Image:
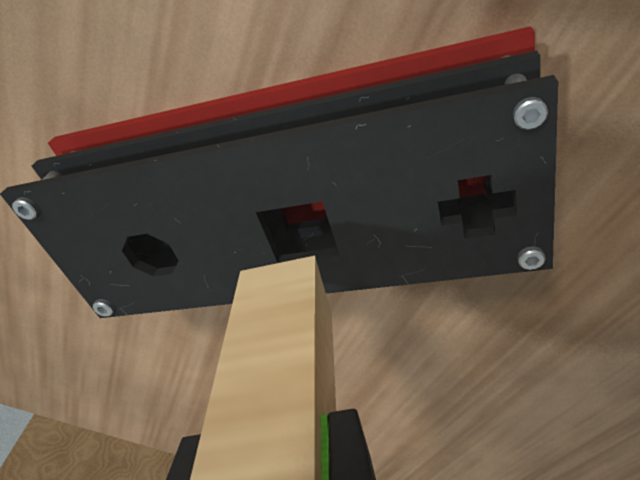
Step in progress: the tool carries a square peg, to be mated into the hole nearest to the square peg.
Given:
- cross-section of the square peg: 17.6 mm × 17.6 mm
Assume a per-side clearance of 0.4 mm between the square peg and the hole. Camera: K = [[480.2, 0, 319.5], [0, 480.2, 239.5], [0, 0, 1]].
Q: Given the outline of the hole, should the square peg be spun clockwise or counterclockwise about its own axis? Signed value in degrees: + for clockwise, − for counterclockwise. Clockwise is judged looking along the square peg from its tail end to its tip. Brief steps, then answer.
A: Across its tip, its midline runs from (251, 300) to (323, 286)
Matched to the hole, that would run from (252, 301) to (323, 285)
So it's rolled about 2° clockwise
=> -2

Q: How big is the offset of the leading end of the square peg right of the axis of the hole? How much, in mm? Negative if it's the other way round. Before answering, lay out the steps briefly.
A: Tip at (287, 293), hole at (298, 234)
Gap along the axis ≈ 21.7 mm
Pushed straight in, it lands at (300, 236)
Its miss has a component of 2.7 px right
Scale that way ≈ 3.69 px/mm
Offset = 2.7 / 3.69 = 0.7 mm
=> 0.7

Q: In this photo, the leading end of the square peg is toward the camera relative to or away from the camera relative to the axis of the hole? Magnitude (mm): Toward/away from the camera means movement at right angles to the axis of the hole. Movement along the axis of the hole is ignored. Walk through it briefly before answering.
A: Tip at (287, 293), hole at (298, 234)
Gap along the axis ≈ 21.7 mm
Pushed straight in, it lands at (300, 236)
Its miss has a component of 1.6 px away from the camera
Scale that way ≈ 2.82 px/mm
Offset = 1.6 / 2.82 = 0.6 mm
=> Away, 0.6 mm

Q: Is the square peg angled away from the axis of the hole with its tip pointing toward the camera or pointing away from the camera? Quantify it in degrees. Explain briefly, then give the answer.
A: If it were straight, the square peg would be seen about 47° from end-on
It's seen about 37° from end-on
Its tail end leans 47 - 37 = 10° toward the camera, so its tip points away from the camera
=> Away, 10°

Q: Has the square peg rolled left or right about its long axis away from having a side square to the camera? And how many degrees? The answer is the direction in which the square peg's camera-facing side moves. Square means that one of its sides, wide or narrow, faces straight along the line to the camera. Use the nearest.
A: Left, 19°
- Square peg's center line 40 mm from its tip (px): (275, 438)
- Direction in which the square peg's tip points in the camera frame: [-0.01, -0.50, 0.86]
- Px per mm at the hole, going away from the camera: 2.8
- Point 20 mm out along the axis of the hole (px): (286, 286)
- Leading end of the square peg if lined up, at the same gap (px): (284, 291)
